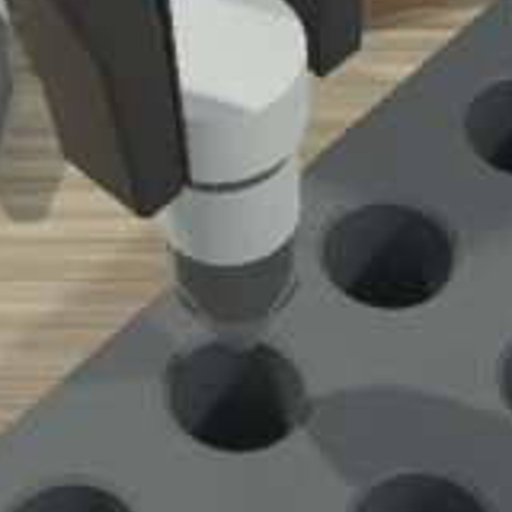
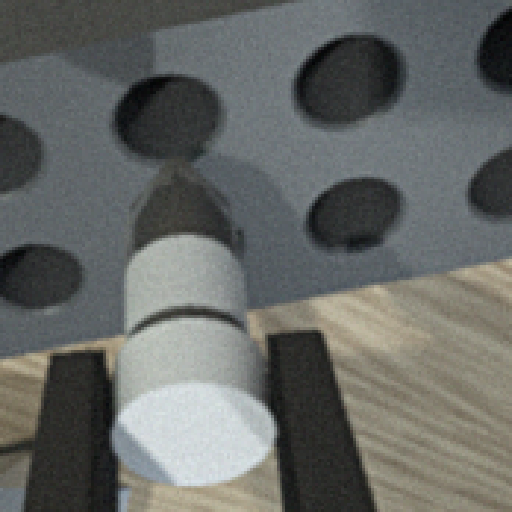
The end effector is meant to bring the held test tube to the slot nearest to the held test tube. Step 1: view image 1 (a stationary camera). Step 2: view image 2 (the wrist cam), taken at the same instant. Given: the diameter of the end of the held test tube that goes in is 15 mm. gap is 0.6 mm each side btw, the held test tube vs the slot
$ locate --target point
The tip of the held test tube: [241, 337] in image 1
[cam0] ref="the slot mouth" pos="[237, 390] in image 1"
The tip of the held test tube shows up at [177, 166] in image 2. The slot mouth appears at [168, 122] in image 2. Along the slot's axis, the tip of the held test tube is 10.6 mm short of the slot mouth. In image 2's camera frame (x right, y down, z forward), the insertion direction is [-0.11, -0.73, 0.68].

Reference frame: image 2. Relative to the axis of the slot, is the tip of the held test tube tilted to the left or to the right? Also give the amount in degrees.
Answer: 4 degrees right

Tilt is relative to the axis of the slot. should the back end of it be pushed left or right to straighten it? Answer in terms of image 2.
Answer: right

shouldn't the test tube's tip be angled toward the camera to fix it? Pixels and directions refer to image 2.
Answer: yes

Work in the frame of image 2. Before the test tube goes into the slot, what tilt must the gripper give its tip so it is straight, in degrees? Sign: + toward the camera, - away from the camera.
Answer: +4°
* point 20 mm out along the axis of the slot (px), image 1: [245, 289]
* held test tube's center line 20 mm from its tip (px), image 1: [231, 231]
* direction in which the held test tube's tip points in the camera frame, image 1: [0.07, 0.55, 0.83]
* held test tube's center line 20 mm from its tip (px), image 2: [182, 258]
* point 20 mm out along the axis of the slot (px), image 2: [184, 210]
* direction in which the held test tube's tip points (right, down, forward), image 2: [-0.03, -0.69, 0.72]
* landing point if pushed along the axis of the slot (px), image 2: [168, 121]
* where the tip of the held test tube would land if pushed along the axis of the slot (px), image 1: [238, 389]

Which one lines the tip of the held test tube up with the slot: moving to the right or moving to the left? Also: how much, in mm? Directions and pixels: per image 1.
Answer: 0.0 mm

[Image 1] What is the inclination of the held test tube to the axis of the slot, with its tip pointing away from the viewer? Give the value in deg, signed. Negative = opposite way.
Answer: 1
